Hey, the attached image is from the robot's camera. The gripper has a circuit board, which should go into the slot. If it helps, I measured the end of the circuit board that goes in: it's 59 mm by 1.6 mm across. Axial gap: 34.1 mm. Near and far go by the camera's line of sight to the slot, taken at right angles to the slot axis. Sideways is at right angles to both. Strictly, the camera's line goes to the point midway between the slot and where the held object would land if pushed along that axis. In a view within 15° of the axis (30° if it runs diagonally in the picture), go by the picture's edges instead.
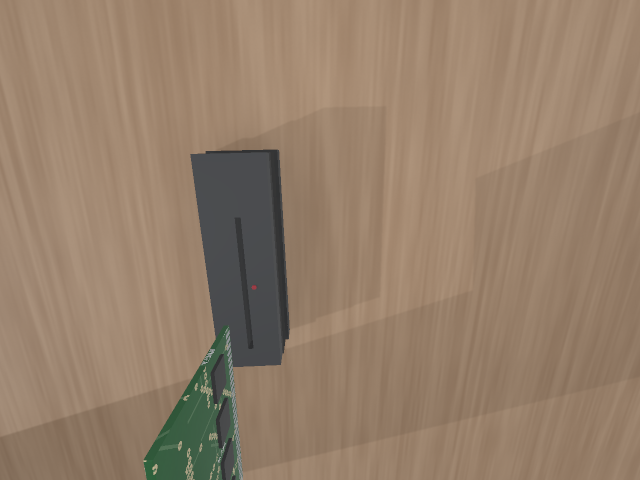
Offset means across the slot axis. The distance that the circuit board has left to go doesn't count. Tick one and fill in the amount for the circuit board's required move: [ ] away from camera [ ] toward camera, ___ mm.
Toward camera, 24 mm
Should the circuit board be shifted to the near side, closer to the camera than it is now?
Yes
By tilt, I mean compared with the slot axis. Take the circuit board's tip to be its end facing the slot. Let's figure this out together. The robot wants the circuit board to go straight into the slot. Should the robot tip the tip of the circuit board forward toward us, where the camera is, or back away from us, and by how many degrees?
Forward toward us, 3 degrees.
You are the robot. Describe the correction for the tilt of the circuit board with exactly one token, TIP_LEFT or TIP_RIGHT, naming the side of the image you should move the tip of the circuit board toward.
TIP_LEFT
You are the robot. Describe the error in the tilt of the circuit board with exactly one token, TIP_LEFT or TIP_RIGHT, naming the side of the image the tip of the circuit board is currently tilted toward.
TIP_RIGHT
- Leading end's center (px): (234, 406)
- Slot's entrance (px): (244, 287)
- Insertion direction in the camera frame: [-0.04, -0.26, 0.96]
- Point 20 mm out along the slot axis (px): (232, 311)
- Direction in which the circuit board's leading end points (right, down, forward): [-0.03, -0.21, 0.98]
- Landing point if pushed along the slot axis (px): (253, 343)
